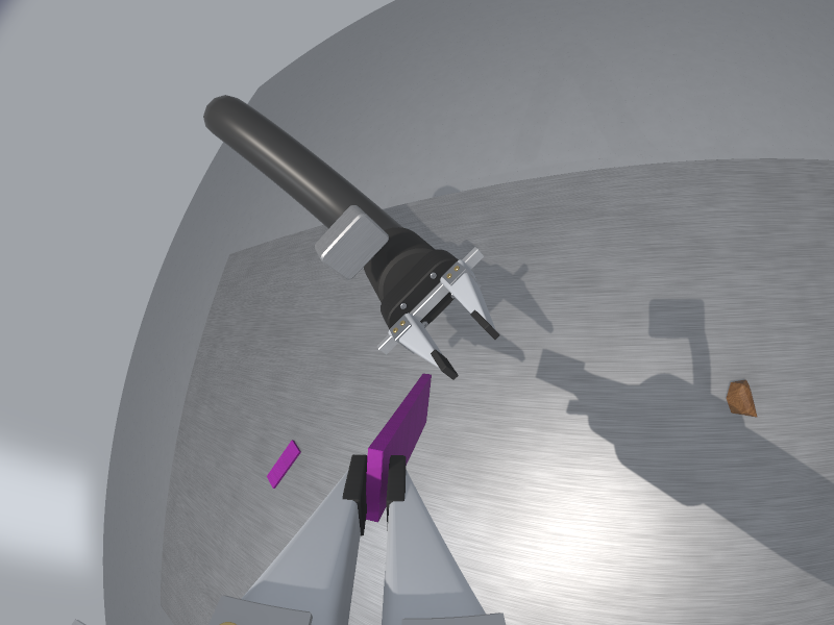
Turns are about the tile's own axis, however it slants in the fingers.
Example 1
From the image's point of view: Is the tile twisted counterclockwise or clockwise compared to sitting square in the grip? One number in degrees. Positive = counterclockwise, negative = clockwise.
-5
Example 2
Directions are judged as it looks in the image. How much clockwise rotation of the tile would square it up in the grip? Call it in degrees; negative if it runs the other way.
-5
